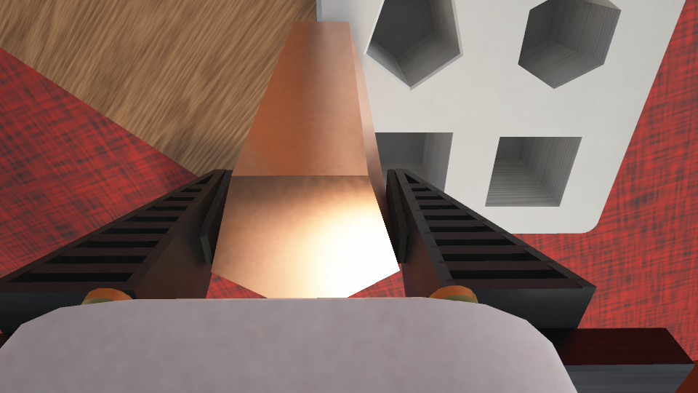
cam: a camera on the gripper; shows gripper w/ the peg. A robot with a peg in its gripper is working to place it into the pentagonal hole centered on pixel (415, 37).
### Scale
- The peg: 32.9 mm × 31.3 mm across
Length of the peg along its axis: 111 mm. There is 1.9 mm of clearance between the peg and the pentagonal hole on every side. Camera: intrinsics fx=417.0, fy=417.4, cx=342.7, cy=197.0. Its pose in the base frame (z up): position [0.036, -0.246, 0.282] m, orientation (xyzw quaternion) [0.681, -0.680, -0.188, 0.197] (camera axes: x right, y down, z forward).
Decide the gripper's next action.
Swing the peg's back end 2° up in the image, pivoting on its tip. Shift the peg 35.9 mm right and 7.5 mm up in the image. Then guide it straight in.

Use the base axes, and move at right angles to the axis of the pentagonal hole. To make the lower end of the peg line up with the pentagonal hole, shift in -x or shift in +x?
+x

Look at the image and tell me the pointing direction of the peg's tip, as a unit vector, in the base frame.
[0.04, 0.00, -1.00]

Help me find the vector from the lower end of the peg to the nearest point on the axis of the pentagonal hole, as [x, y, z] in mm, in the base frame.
[7.7, -35.9, 0.0]

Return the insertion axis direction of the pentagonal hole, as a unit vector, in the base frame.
[0.00, 0.00, -1.00]
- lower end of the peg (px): [322, 59]
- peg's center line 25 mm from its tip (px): [320, 80]
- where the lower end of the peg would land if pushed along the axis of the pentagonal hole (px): [322, 58]
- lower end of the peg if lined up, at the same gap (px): [416, 39]
